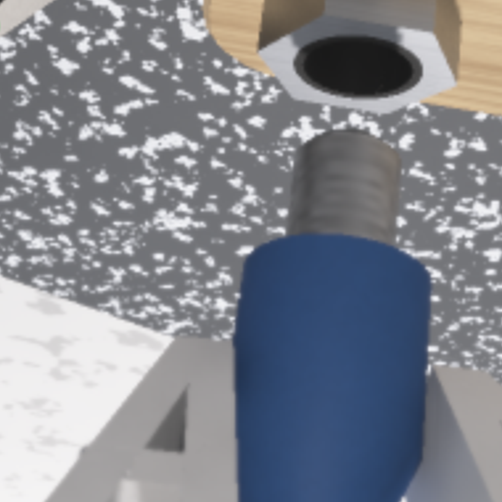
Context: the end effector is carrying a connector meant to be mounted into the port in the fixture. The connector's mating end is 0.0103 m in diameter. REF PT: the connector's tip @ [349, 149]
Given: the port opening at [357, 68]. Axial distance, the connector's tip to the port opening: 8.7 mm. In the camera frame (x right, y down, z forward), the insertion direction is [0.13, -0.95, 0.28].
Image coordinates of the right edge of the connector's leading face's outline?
[386, 152]

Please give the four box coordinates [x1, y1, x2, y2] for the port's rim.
[303, 40, 412, 94]

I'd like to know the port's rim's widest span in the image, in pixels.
110 px

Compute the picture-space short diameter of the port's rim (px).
53 px

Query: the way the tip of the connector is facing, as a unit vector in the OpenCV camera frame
[0.13, -0.89, 0.43]

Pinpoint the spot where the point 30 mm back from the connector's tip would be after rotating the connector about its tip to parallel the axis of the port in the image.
[316, 459]

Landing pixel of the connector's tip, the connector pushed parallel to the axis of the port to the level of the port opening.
[357, 68]

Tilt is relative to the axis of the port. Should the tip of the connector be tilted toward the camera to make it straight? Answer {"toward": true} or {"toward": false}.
{"toward": true}

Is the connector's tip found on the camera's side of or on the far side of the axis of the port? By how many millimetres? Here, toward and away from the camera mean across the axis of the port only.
0 mm
